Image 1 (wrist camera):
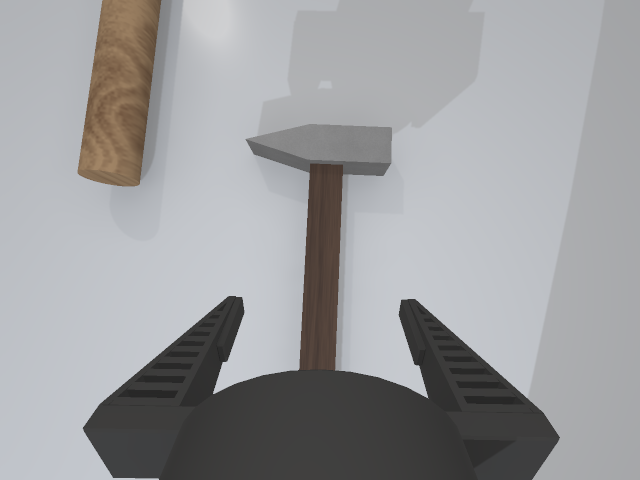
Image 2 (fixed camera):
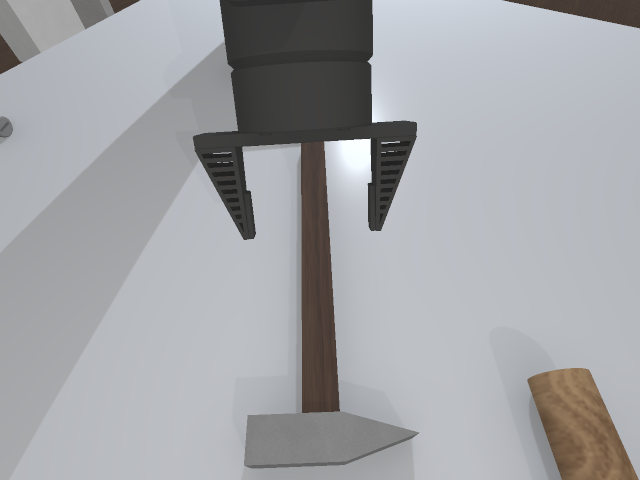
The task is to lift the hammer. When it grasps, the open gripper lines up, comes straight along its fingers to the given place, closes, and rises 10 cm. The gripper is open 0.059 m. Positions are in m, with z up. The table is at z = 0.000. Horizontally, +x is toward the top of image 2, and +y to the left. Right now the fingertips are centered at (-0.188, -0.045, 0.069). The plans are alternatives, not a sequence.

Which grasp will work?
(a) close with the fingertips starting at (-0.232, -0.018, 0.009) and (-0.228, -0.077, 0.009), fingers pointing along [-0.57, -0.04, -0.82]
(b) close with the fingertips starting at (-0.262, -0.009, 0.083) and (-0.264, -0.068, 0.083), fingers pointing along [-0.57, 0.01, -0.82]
(a)

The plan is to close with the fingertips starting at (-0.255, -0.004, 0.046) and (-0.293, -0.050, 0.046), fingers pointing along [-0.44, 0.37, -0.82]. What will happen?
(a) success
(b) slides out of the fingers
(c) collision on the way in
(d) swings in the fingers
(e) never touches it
e

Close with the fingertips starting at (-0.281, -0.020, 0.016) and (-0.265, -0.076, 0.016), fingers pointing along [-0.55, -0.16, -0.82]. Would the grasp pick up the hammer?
No.

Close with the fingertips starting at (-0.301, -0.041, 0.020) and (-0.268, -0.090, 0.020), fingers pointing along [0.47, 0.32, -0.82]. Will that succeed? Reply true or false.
false

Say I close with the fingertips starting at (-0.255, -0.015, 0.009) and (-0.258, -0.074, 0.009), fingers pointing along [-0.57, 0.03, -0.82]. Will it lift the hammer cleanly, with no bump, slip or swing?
Yes.

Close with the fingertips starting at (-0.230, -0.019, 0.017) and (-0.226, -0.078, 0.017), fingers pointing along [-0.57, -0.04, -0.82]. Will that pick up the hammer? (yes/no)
yes

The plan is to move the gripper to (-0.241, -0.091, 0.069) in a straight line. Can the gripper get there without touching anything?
Yes.

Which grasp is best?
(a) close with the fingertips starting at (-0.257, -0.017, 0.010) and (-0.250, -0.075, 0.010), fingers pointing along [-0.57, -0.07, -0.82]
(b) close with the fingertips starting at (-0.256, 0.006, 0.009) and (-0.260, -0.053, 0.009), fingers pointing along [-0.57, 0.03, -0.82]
(a)

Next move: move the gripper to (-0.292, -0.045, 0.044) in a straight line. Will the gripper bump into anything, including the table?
No.

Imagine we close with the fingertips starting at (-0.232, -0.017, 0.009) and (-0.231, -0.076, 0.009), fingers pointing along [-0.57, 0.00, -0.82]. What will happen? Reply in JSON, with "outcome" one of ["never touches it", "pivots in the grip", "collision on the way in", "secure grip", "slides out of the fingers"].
{"outcome": "secure grip"}
